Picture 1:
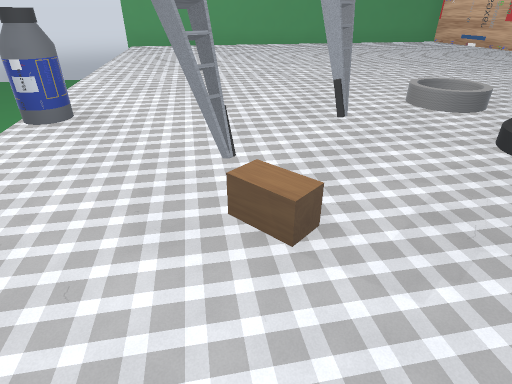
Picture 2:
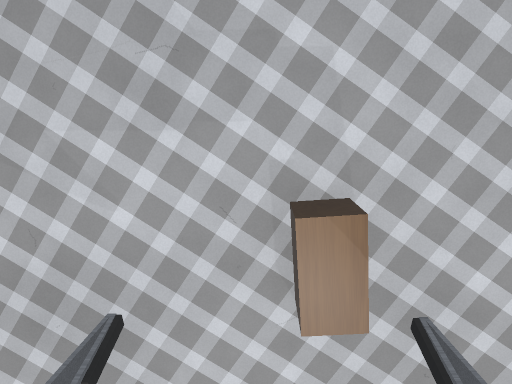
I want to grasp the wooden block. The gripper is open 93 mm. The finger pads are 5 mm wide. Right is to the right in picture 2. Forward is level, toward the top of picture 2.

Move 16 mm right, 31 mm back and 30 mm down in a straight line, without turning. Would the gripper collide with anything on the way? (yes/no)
no
